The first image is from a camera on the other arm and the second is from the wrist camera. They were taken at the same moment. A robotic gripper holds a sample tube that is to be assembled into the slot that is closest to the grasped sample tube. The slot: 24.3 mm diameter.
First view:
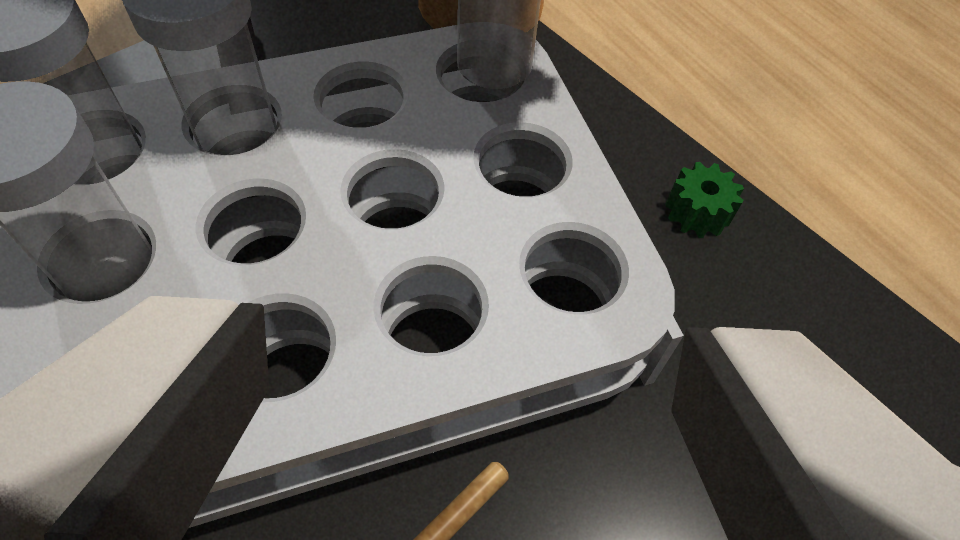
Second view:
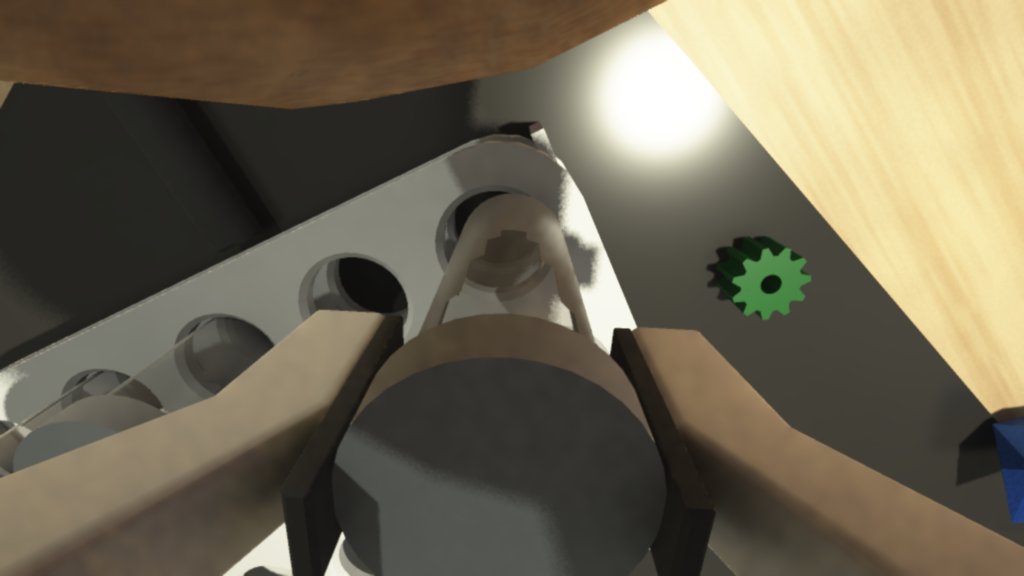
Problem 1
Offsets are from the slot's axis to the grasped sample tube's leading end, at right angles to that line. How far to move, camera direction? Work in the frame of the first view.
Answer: 0.7 mm toward the camera.
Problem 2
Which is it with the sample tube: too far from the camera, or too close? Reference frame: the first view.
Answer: Too far from the camera, 0.7 mm.
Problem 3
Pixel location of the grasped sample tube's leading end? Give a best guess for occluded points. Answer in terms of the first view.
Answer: (494, 65)
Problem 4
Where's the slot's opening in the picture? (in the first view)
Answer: (481, 69)
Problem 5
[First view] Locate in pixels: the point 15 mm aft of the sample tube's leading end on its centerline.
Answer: (497, 23)
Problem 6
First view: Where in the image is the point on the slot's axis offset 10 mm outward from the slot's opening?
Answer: (482, 42)
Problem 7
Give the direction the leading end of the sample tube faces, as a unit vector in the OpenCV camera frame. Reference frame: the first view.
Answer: [-0.04, 0.54, 0.84]
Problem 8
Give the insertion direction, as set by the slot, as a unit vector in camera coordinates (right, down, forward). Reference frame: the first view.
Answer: [-0.04, 0.54, 0.84]
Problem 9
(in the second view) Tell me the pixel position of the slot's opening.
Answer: (495, 245)
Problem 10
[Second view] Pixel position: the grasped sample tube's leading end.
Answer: (512, 243)
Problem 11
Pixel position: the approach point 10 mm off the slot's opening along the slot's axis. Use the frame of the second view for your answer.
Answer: (493, 259)
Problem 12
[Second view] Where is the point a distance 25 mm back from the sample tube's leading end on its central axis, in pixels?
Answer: (510, 282)
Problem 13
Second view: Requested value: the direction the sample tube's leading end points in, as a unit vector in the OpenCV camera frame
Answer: [0.02, -0.36, 0.93]
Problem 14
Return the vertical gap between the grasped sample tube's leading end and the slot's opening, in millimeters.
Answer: 1.4
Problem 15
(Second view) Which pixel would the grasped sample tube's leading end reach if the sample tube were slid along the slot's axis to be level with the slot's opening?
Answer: (512, 241)
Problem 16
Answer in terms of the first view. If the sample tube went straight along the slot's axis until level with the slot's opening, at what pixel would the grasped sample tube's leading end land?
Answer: (494, 69)
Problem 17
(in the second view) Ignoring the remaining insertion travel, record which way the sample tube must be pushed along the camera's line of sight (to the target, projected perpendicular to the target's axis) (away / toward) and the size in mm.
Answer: Away, 1.4 mm
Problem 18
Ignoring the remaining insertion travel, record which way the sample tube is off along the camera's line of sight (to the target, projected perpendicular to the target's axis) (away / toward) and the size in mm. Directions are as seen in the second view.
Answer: Toward, 1.4 mm
